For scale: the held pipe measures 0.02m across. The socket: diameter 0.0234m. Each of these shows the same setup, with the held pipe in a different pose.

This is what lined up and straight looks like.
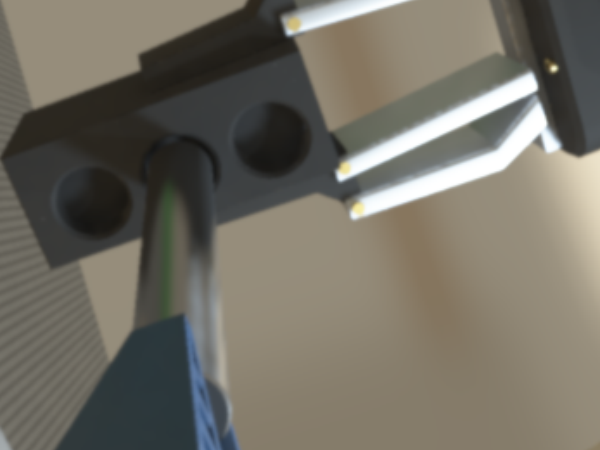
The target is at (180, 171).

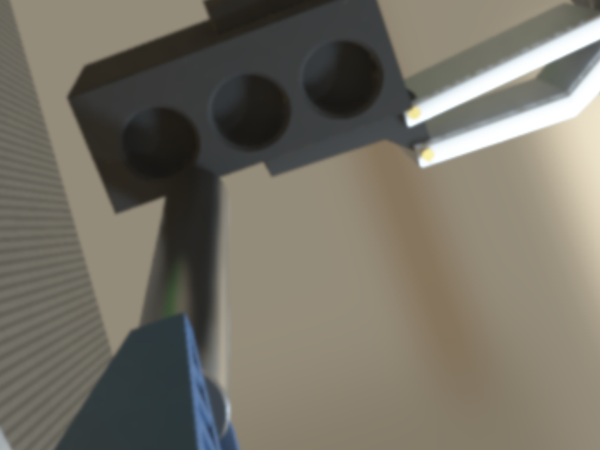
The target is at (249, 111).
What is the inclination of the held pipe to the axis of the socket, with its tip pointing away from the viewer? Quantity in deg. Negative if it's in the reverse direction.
2
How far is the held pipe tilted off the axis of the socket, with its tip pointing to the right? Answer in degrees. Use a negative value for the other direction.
1
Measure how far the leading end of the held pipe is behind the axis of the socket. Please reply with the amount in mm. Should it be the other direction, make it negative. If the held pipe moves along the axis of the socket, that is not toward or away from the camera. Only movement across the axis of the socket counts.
26.5
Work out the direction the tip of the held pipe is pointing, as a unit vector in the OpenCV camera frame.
[0.04, -0.22, 0.98]
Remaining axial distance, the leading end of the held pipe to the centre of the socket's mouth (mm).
Unclear when looking along the axis: about 0 to 18 mm. A look from the side would settle it.

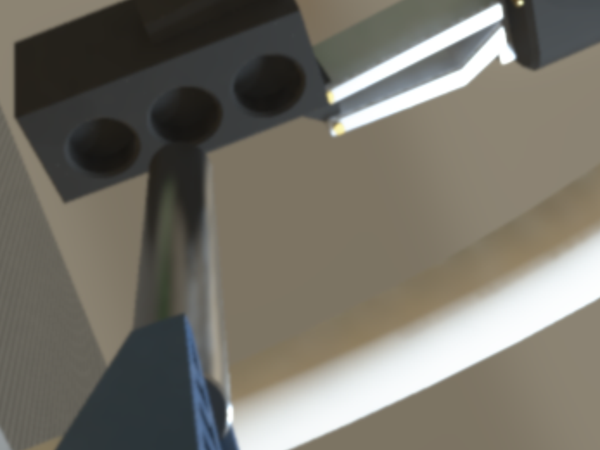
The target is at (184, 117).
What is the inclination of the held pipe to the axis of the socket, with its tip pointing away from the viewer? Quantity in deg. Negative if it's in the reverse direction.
19
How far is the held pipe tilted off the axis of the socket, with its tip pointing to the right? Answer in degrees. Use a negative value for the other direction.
4
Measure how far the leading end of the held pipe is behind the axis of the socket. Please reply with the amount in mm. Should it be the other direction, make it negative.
0.1
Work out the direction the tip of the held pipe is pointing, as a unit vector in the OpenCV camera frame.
[0.00, -0.29, 0.96]
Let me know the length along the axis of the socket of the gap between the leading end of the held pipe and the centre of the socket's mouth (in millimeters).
27.5

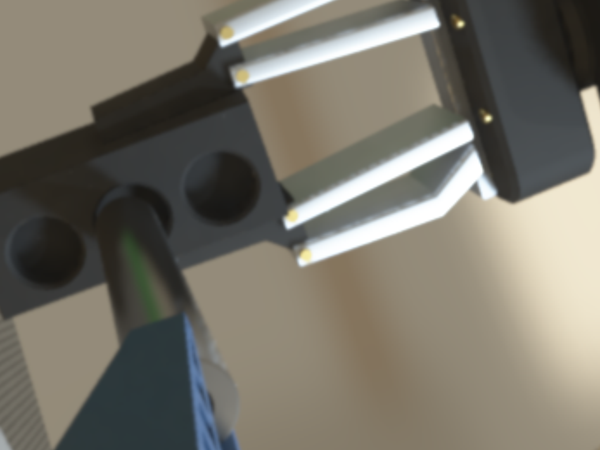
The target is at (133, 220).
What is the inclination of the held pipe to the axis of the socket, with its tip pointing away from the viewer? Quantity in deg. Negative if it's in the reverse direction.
5
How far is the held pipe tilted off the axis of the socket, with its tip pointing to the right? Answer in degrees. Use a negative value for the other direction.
-5
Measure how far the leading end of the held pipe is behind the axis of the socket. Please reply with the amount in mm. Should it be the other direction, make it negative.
0.8
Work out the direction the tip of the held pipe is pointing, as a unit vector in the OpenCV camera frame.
[-0.14, -0.14, 0.98]
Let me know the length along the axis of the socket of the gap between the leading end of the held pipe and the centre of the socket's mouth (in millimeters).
3.9

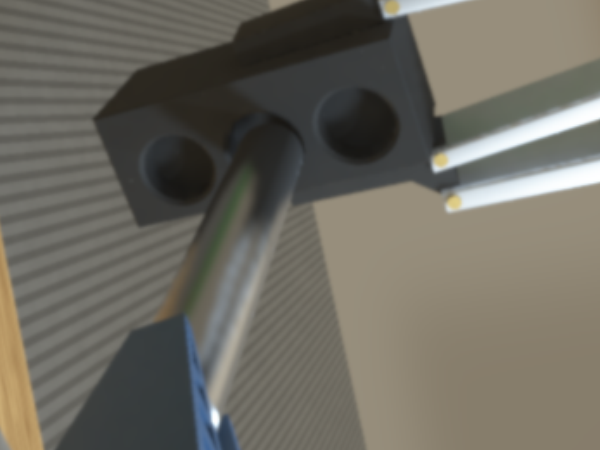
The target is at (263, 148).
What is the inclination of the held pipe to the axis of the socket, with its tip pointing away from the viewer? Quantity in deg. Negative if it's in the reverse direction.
3
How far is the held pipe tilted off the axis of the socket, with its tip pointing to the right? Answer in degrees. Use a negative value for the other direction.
-1
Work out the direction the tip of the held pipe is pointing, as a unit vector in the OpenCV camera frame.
[0.24, -0.34, 0.91]
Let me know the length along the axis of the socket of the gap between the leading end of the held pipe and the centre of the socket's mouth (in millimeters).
2.8

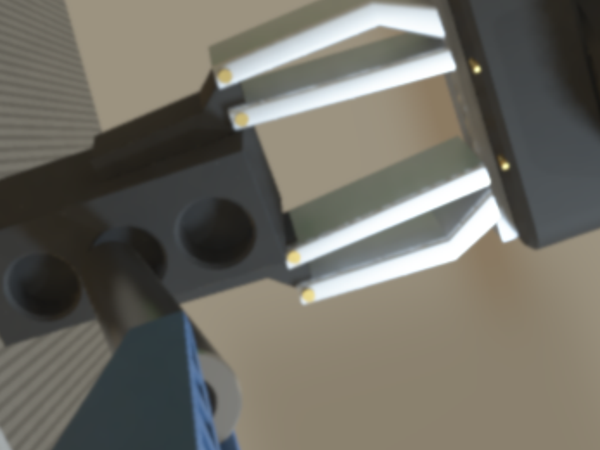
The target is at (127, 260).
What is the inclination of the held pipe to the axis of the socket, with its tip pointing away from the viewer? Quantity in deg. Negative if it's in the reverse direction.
21
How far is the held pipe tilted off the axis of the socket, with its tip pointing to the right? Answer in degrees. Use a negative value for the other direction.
-9
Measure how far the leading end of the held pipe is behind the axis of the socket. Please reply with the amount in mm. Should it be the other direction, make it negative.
2.9
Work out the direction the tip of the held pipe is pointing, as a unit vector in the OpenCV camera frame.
[-0.19, -0.02, 0.98]
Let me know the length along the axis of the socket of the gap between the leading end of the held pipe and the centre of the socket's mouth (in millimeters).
4.1

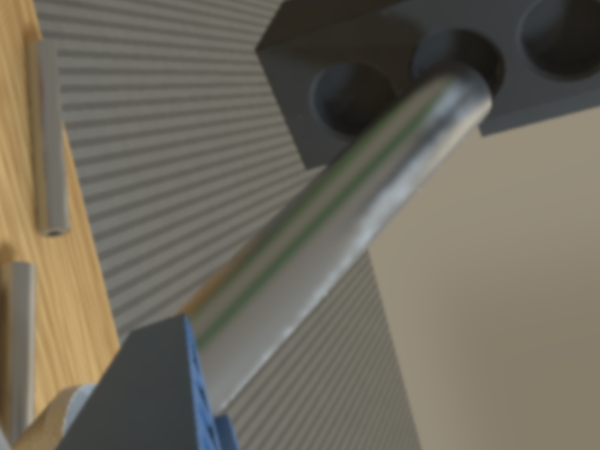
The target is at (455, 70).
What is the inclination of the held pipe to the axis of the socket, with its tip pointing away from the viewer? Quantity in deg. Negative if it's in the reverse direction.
-11
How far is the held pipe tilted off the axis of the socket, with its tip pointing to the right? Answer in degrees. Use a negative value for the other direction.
25
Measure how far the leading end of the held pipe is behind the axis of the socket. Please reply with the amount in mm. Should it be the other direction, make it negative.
3.5
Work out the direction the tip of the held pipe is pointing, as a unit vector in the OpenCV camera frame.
[0.63, -0.49, 0.60]
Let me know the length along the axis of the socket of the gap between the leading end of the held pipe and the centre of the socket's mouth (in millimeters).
7.7

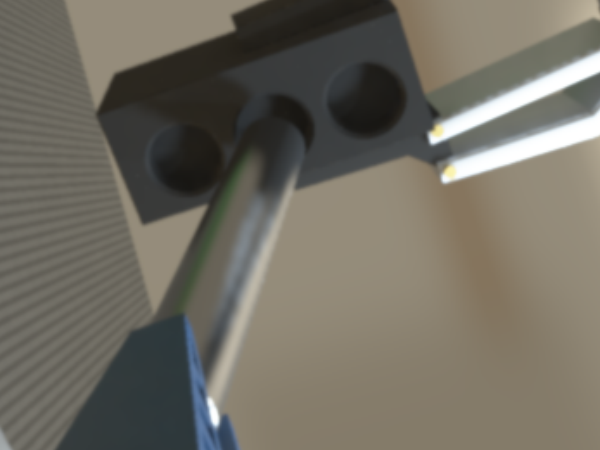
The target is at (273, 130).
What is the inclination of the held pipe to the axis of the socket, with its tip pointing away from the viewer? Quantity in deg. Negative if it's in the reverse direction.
-2
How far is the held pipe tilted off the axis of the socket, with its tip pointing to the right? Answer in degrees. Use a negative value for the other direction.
11
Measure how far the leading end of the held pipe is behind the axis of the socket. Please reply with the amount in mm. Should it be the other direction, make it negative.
2.1
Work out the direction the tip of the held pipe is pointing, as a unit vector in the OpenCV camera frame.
[0.24, -0.35, 0.90]
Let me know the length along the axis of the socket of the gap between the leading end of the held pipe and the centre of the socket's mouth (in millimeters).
9.5
